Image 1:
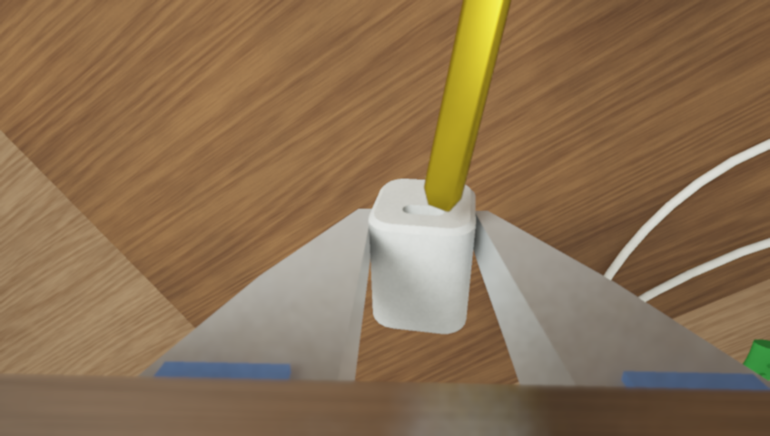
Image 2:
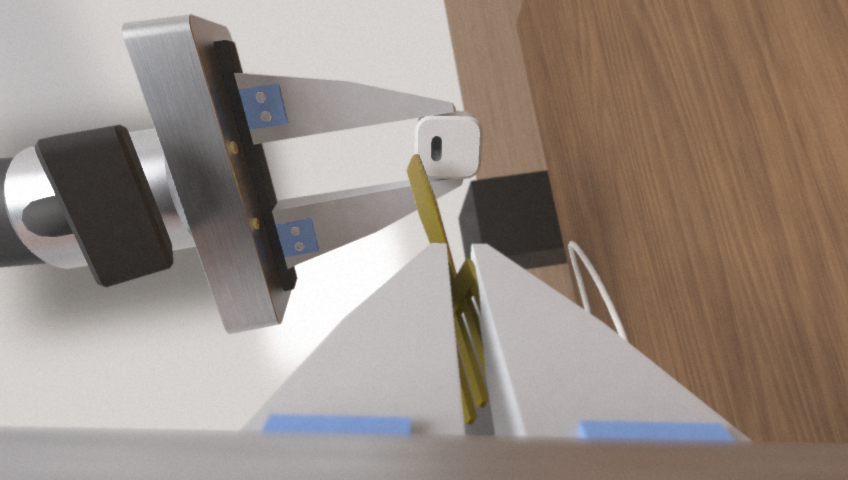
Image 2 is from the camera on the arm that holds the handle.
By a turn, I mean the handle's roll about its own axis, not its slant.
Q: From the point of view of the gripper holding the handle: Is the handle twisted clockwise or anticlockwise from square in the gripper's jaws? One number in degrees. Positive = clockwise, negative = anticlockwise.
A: 25

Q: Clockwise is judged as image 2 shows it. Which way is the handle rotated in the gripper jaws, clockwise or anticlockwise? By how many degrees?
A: clockwise, 25°

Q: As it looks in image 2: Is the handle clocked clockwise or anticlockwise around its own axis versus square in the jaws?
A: clockwise

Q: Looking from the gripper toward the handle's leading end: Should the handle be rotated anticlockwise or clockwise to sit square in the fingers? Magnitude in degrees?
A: anticlockwise, 25°
